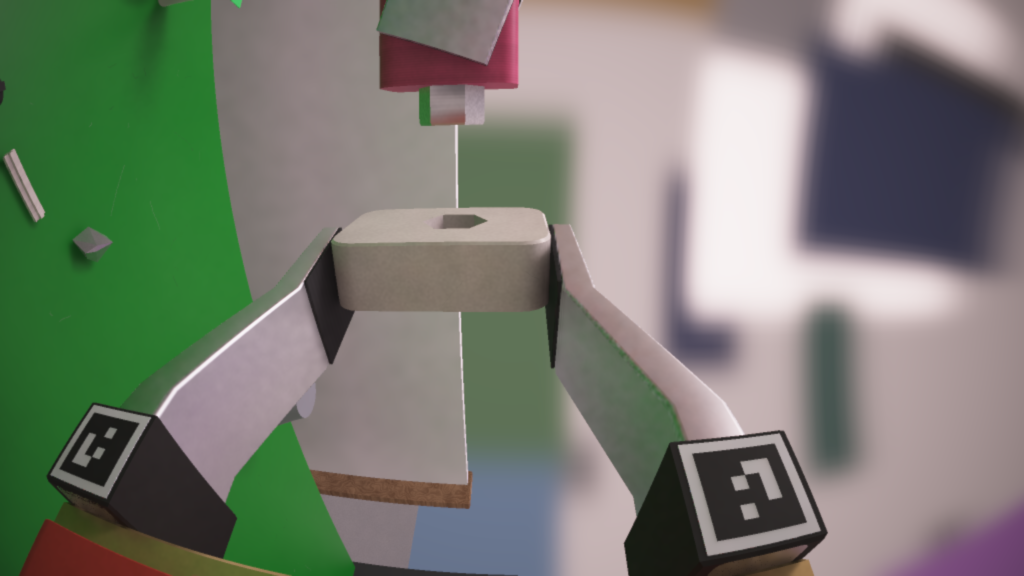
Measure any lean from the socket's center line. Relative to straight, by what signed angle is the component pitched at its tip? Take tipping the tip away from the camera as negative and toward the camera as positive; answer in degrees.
+2°
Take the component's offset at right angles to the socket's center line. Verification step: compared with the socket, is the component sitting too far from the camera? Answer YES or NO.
NO
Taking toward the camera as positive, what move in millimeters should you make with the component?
-3.4 mm
